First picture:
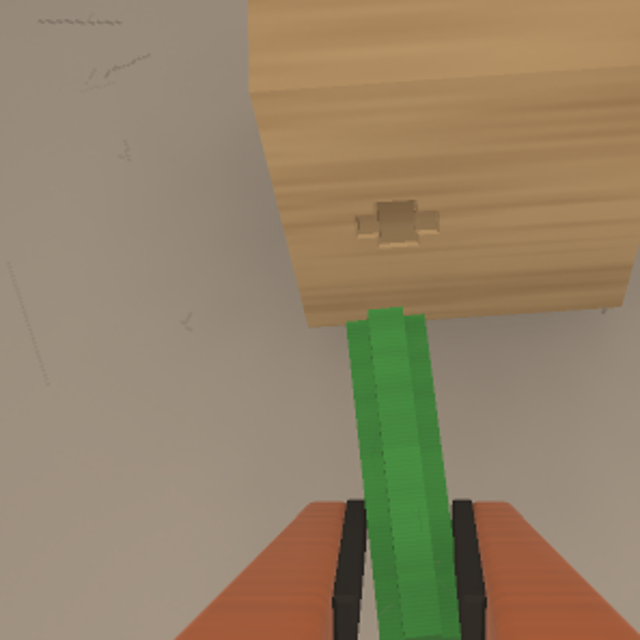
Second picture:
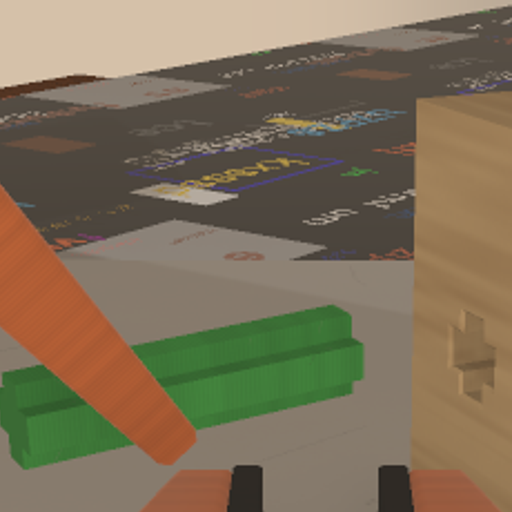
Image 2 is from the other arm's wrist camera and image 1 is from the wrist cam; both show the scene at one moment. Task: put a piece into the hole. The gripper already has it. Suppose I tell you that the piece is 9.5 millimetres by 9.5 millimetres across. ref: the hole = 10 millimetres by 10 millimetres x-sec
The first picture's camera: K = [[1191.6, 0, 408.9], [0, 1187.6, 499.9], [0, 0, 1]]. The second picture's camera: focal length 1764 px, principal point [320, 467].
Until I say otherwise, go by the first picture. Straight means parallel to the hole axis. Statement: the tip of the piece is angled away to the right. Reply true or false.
false
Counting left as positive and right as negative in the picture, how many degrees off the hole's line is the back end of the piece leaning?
-3°
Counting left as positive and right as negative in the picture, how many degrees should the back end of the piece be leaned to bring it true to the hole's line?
3°
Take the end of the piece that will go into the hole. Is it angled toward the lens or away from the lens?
Toward the lens
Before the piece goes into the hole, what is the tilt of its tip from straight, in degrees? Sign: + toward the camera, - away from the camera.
+3°
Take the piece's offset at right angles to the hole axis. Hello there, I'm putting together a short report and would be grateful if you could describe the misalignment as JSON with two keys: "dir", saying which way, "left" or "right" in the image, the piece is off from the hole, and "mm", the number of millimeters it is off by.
{"dir": "left", "mm": 2.1}
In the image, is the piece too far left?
Yes
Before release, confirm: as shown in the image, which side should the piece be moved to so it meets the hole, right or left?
Right
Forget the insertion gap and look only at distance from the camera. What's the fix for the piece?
Move it away from the camera.
